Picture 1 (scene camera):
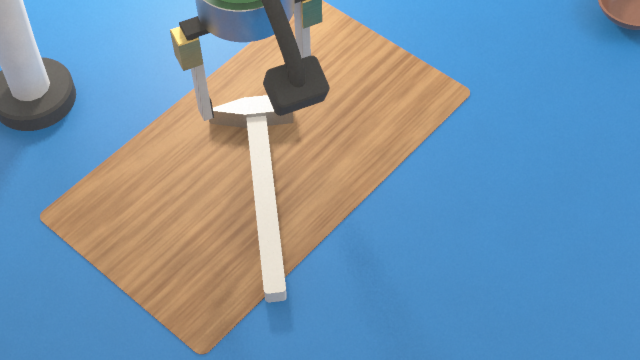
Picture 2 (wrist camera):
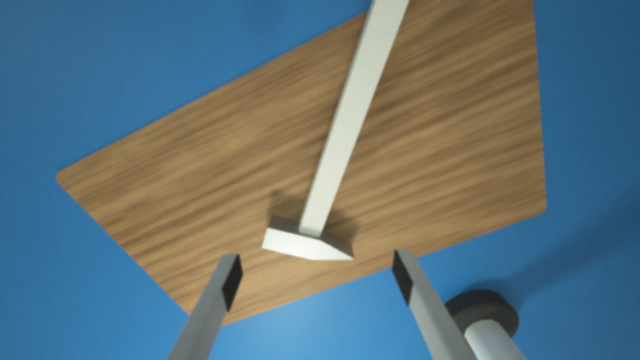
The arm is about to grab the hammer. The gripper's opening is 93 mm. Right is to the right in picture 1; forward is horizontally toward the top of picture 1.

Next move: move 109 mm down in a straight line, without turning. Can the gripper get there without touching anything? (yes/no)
no
